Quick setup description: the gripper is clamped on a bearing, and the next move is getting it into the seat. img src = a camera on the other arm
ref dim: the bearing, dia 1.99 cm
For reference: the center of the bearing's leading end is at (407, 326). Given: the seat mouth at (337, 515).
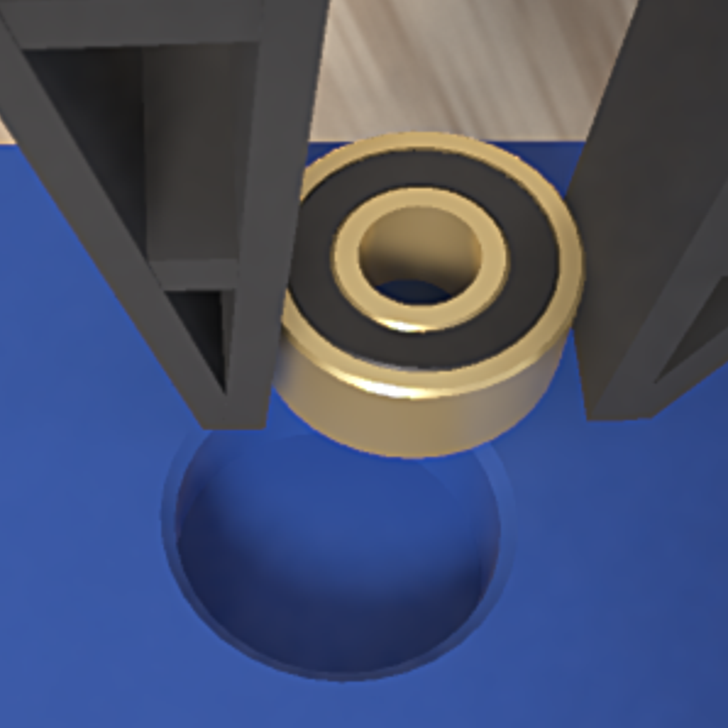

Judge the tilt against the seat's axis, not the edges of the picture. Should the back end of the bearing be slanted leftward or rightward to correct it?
It should be slanted rightward.

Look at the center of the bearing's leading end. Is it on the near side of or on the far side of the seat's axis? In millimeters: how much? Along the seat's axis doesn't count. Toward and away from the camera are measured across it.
15 mm to the far side

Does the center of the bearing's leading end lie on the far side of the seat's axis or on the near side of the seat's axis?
Far side
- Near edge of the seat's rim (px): (303, 663)
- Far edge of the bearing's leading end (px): (434, 207)
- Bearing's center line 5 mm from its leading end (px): (415, 282)
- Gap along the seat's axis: 1 mm
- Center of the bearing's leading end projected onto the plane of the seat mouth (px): (406, 331)
